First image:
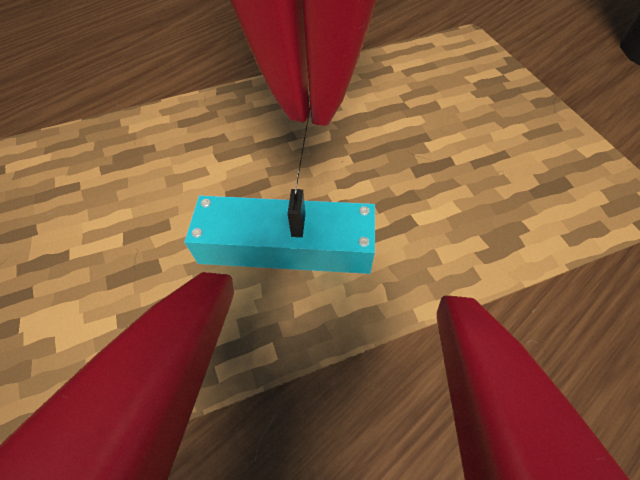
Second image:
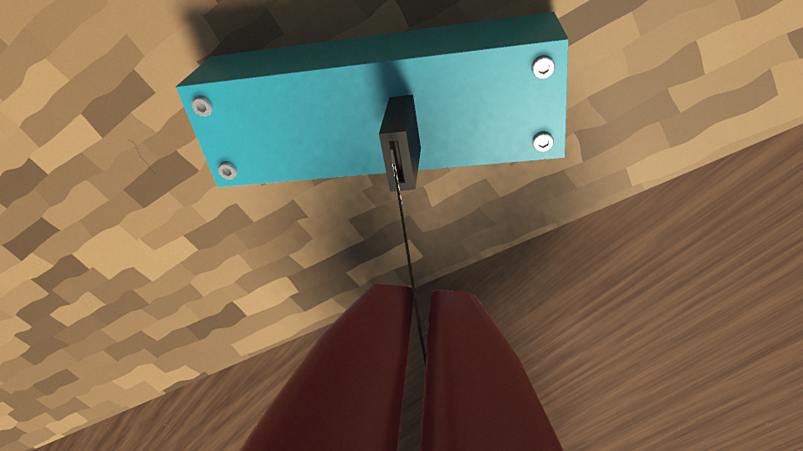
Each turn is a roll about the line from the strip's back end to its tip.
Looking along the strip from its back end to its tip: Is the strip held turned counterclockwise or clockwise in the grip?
counterclockwise
